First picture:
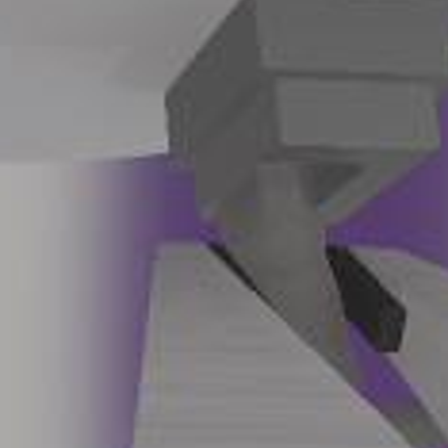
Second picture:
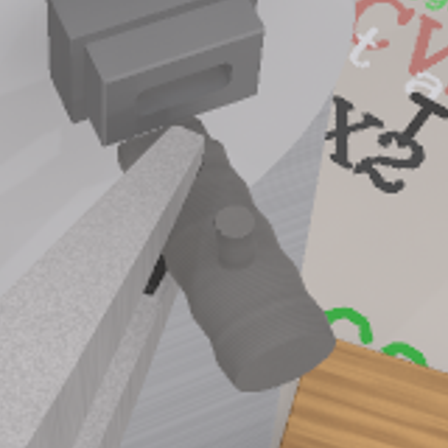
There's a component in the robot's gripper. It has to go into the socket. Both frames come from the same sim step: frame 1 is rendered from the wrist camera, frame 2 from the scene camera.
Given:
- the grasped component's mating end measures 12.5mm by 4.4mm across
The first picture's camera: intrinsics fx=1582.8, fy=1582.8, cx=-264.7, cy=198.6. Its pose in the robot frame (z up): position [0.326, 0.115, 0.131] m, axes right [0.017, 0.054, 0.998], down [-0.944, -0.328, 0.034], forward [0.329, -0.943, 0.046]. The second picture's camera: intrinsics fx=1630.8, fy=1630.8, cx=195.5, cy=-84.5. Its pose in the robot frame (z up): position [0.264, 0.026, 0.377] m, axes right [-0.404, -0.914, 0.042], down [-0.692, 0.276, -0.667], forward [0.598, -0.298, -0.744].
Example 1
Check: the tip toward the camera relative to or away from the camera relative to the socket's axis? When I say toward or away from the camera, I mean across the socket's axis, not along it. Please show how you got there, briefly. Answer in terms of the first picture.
The first picture: tip at [252, 183], socket at [311, 187]
The second picture: tip at [158, 139], socket at [184, 89]
Let g be the gap along the axis, d the offset away from the first picture's camera, and s the offset to the right in the first picture
s ≈ -5.5 mm
In the first picture it looks -1.0 mm out along the axis: 0.95 g + 0.32 d + 0.01 s = -1.0
In the second picture it looks -6.4 mm across the axis (right is positive): 1.0 d - 0.09 s = -6.4
Solving: g = 1.3 mm, d = -6.9 mm
Answer: Toward
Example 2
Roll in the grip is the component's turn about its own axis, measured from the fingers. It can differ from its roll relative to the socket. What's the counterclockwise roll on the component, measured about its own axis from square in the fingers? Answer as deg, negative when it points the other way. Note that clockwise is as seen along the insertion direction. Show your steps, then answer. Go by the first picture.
Across its tip, its midline runs from [232, 185] to [273, 181]
Square in the fingers, that would run from [232, 185] to [273, 181]
So it's rolled about 0°
Answer: 0
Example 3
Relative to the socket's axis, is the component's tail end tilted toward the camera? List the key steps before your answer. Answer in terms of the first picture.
Tip at [252, 183]
10 mm back along its center line: [276, 280]
If it were straight, that would be at [262, 280]
The difference has a component of 1.6 px away from the camera
At about 2.82 px/mm, that's 1.6 / 2.82 = 0.6 mm
Its tail end leans asin(0.6 / 10) = 3° that way, so its tip points toward the camera
Answer: No
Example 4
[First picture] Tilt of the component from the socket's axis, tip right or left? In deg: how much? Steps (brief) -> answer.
Tip at [252, 183]
10 mm back along its center line: [276, 280]
If it were straight, that would be at [262, 280]
The difference has a component of 14.1 px right
At about 10.93 px/mm, that's 14.1 / 10.93 = 1.3 mm
Its tail end leans asin(1.3 / 10) = 7° that way, so its tip points left
Answer: Left, 7 deg
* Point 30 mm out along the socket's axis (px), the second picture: [280, 271]
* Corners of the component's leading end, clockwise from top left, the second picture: [117, 143], [196, 114], [197, 134], [119, 163]
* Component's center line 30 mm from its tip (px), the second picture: [251, 303]
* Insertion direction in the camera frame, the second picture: [-0.40, -0.69, 0.60]
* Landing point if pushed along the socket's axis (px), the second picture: [154, 131]
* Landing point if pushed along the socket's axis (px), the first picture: [251, 170]
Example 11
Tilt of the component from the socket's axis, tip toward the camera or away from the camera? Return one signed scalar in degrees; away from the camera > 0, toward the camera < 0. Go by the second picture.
8
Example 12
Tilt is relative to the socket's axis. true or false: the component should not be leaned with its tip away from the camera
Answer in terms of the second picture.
true
